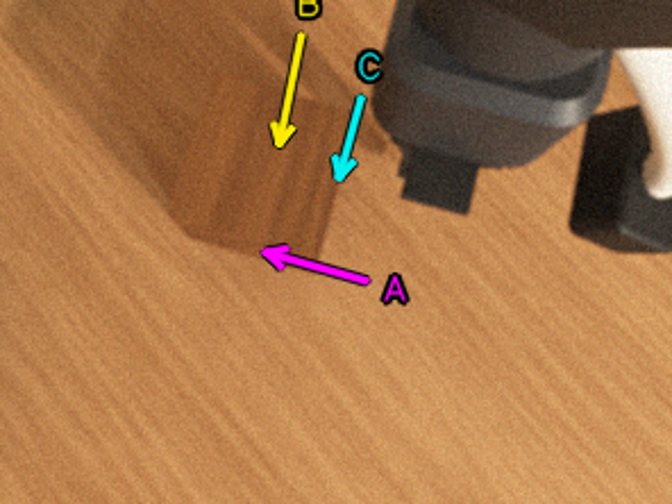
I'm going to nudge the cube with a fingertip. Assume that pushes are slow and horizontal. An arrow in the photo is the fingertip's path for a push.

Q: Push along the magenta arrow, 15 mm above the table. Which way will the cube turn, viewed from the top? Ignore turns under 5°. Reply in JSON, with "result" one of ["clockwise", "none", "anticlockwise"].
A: {"result": "clockwise"}
